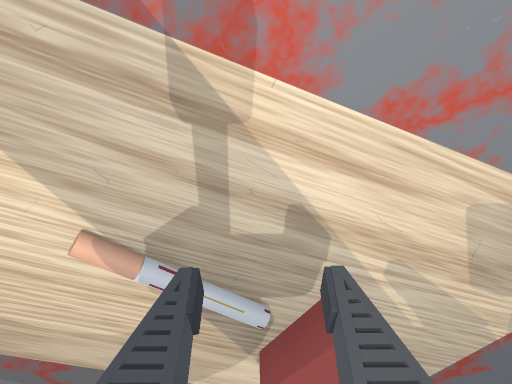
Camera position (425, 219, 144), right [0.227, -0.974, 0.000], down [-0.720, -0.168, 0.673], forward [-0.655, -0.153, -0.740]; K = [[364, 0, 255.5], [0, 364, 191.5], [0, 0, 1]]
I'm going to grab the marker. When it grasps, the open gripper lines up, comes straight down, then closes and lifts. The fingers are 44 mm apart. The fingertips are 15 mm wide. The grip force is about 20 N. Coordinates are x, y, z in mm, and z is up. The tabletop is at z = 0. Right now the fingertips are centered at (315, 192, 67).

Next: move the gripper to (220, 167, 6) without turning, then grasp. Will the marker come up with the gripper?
No.

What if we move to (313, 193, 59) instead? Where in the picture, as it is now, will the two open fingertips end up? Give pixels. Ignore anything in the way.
(198, 265) and (313, 263)

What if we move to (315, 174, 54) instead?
(249, 257) and (359, 256)
